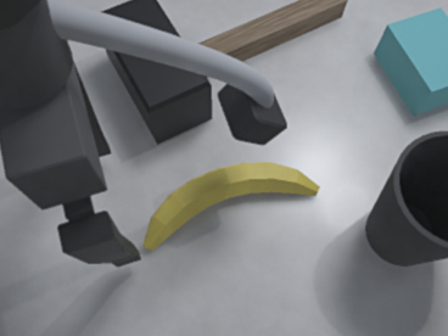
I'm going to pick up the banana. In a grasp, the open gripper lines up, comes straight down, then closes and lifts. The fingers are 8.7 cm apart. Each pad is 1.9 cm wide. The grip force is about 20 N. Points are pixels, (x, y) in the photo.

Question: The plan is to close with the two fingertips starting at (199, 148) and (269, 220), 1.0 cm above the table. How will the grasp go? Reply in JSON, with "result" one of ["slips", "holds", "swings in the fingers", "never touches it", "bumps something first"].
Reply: {"result": "holds"}
